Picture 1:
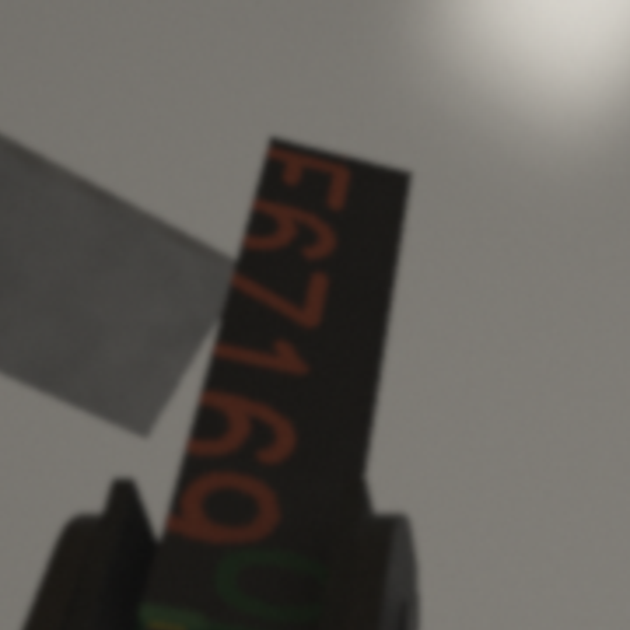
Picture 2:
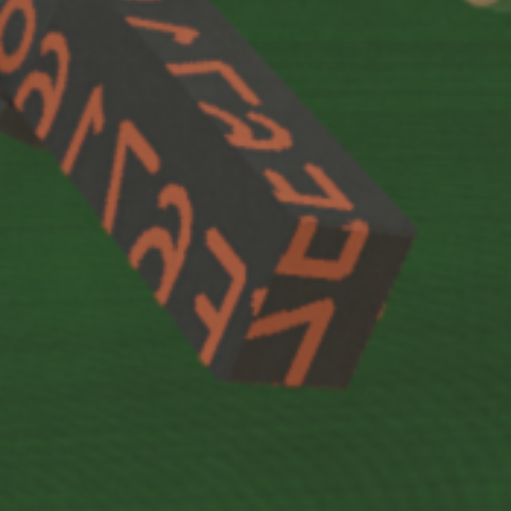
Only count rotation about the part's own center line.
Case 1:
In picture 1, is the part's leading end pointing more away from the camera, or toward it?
Away
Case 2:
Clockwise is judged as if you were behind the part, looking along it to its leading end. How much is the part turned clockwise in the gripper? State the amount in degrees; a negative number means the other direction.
17.3
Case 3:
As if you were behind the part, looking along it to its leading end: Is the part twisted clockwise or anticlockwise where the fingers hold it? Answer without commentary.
Clockwise
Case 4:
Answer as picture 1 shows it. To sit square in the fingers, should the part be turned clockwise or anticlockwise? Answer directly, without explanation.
Anticlockwise
